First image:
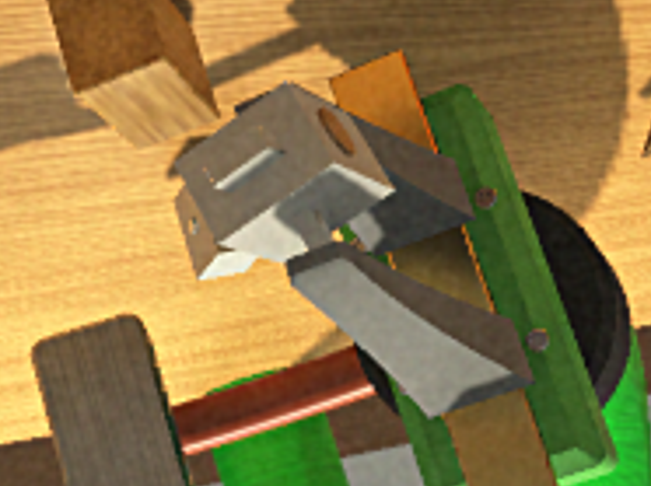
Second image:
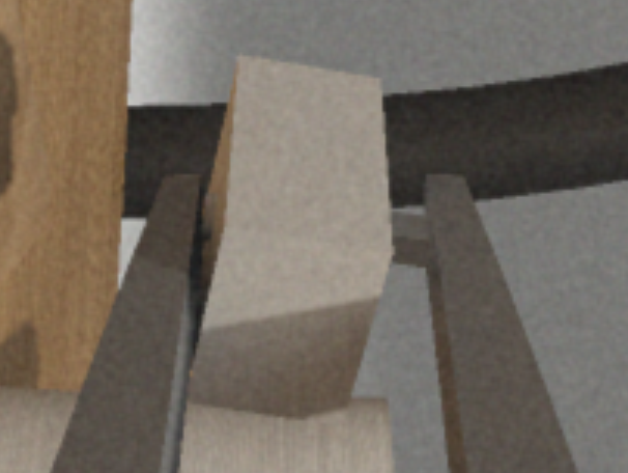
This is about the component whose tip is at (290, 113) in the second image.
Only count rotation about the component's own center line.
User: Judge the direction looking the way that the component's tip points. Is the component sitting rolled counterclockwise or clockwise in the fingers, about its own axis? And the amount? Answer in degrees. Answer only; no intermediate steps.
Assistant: 12° clockwise
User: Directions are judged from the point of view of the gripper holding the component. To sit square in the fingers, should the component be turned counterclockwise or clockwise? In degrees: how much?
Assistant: 12° counterclockwise
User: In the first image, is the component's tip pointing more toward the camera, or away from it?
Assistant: Toward
